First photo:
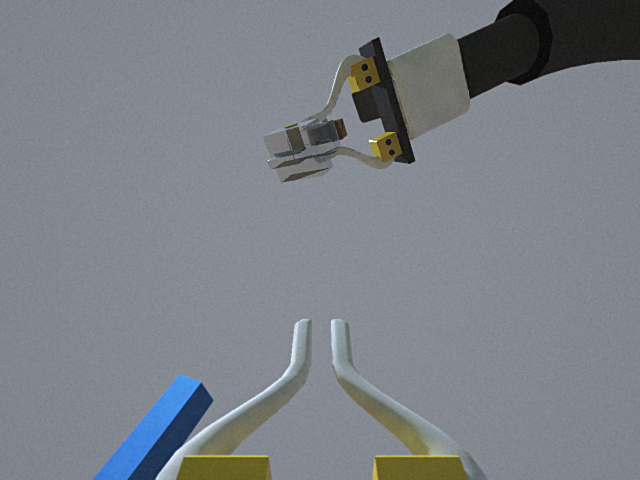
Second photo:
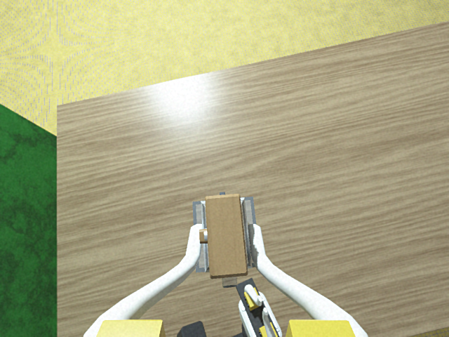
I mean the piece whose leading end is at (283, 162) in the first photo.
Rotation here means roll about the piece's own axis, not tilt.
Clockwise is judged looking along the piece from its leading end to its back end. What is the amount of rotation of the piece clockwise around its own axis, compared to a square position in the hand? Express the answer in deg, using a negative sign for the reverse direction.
5
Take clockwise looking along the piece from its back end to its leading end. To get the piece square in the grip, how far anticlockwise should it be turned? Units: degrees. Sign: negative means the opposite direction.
-5
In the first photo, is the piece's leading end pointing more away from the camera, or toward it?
toward
